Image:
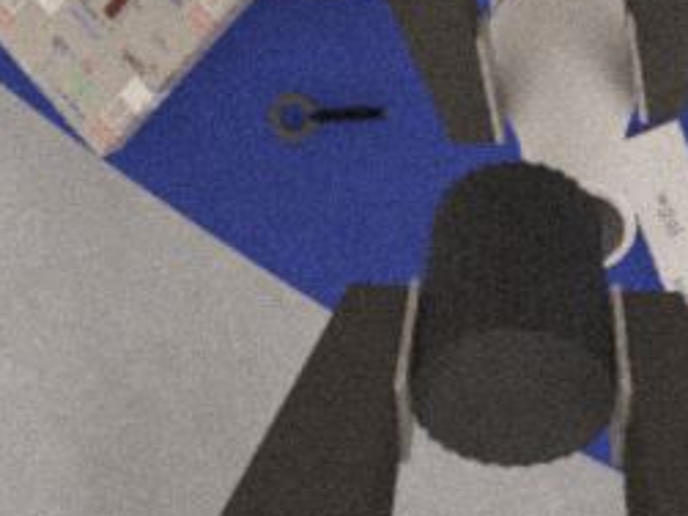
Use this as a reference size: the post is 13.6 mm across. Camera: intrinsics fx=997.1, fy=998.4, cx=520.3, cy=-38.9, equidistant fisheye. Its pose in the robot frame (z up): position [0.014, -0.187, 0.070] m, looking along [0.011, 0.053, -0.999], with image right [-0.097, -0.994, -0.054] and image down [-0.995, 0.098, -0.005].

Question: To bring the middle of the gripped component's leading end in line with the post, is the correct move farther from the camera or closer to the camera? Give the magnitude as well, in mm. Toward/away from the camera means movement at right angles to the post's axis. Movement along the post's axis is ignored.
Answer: farther, 0.6 mm
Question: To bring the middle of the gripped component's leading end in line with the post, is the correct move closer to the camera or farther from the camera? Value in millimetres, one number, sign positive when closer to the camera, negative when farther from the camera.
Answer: -0.6
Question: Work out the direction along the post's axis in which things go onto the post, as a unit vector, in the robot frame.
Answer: [0.37, 0.00, -0.93]
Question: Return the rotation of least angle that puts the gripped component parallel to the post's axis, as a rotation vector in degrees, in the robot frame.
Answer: [0, 0, 0]
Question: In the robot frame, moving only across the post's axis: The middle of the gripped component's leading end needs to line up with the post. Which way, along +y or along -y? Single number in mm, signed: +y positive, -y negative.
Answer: -7.2
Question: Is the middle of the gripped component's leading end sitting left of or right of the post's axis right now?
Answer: left
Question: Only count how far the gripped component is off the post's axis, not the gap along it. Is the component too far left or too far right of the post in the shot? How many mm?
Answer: Left, 7.2 mm
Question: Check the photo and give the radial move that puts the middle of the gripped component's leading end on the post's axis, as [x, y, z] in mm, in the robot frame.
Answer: [-1.0, -7.2, -0.5]
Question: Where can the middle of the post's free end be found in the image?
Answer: (578, 231)
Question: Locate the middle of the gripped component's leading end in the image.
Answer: (516, 229)
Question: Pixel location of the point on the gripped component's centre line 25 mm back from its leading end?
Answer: (513, 380)
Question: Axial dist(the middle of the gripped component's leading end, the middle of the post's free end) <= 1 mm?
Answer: yes
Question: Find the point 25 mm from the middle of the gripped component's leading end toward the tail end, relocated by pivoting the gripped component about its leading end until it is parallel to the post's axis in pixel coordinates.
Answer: (513, 380)
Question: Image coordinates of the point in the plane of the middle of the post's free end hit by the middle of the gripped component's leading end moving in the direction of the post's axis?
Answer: (516, 228)
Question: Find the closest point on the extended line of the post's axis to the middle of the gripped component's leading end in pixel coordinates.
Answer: (578, 232)
